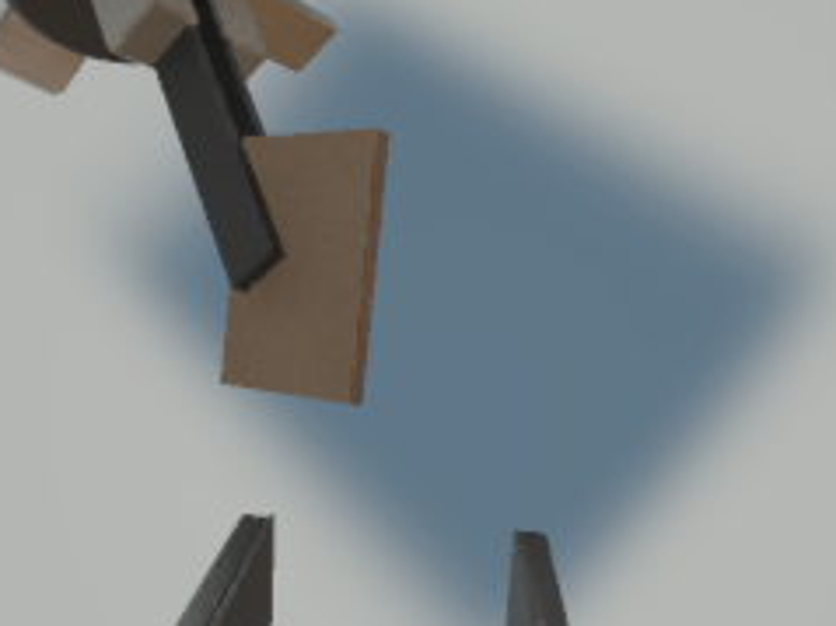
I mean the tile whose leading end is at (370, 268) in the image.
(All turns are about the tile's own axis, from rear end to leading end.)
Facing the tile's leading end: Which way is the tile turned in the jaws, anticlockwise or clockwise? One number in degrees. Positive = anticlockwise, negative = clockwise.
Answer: +5
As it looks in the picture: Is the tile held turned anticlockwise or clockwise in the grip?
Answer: anticlockwise
